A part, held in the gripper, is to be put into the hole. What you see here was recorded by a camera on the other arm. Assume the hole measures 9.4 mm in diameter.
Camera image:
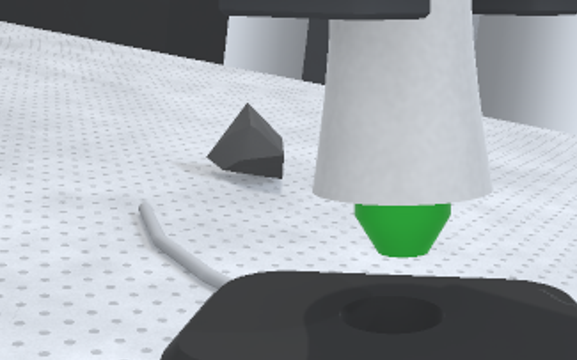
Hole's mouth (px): (392, 313)
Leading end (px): (403, 251)
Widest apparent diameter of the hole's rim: 105 px
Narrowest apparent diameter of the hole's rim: 38 px
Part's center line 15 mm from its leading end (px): (401, 93)
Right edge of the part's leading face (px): (428, 251)
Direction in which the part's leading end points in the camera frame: [0.01, 1.00, 0.03]
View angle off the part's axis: 77°
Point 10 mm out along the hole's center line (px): (393, 203)
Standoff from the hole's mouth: 4 mm
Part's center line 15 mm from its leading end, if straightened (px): (404, 93)
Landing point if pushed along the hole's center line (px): (402, 294)
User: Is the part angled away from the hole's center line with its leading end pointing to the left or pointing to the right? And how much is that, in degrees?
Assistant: 1° right
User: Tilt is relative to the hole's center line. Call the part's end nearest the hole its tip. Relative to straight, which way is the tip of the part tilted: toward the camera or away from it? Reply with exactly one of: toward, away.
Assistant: toward
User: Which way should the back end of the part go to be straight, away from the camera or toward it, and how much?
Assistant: Toward the camera, 3 degrees.
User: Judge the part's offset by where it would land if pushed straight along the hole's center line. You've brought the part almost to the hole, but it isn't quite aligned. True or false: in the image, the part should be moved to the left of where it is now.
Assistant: True
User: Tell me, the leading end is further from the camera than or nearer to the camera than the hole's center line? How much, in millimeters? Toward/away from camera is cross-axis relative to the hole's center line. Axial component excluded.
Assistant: 5 mm further
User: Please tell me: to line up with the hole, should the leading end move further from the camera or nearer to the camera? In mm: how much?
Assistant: 5 mm nearer
